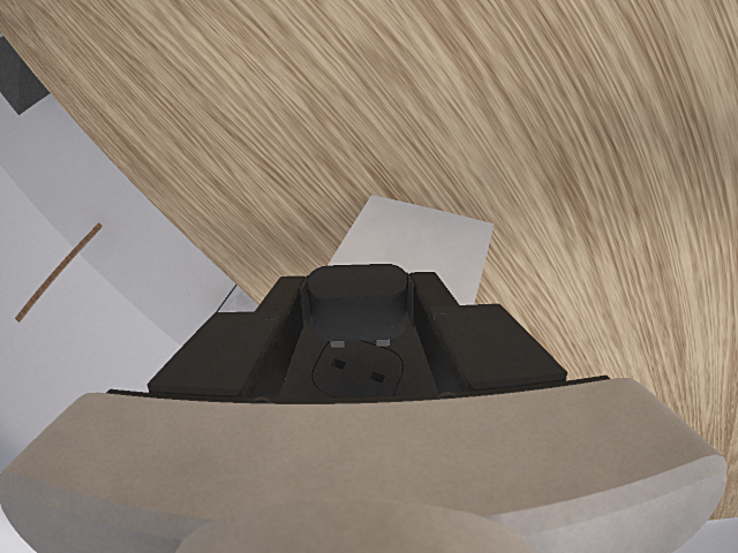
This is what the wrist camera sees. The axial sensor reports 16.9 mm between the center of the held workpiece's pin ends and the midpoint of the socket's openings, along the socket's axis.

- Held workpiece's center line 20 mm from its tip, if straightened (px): (358, 321)
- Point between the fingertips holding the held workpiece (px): (358, 292)
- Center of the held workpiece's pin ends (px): (360, 344)
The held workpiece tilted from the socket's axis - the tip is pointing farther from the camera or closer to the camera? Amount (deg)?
6° closer
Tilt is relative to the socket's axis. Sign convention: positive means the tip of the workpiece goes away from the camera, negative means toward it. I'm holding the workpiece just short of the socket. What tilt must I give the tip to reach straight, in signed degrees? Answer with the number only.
6
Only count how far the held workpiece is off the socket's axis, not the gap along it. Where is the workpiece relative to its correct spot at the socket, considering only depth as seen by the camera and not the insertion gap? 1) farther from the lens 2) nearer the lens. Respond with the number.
1
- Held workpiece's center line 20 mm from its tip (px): (359, 317)
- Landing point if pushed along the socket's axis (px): (361, 360)
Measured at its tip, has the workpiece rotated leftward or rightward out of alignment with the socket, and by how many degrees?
Leftward, 2°
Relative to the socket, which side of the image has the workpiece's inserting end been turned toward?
Left
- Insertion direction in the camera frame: [0.03, 0.65, 0.76]
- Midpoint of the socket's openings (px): (357, 370)
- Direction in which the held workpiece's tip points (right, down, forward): [0.01, 0.73, 0.68]
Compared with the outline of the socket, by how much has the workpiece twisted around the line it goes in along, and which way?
Anticlockwise, 24°.
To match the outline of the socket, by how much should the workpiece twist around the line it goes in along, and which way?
Clockwise, 24°.
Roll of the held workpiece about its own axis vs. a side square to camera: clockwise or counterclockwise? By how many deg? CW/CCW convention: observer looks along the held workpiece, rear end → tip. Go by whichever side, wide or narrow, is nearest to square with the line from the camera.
1° clockwise
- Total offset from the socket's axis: 6.2 mm
